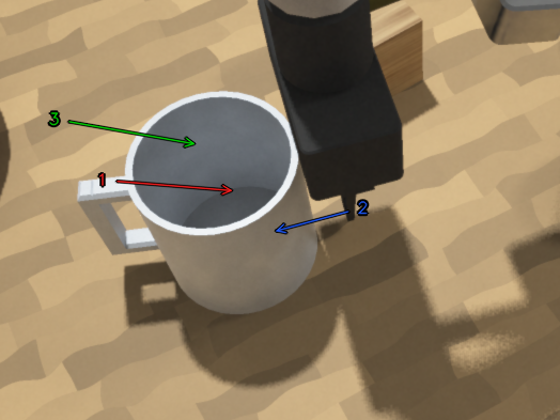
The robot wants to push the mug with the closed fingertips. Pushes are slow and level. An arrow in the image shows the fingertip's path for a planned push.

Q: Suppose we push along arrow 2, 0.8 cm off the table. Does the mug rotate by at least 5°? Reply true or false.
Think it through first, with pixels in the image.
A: The push goes from [348, 211] to [276, 230].
In the image, it goes mostly left.
The center of mass is at [221, 214]. Projected to the push's height, it's at [231, 241].
The push's line passes through the center of mass.
Pushing left, through the center of mass, slides it with almost no turn.
Answer: false
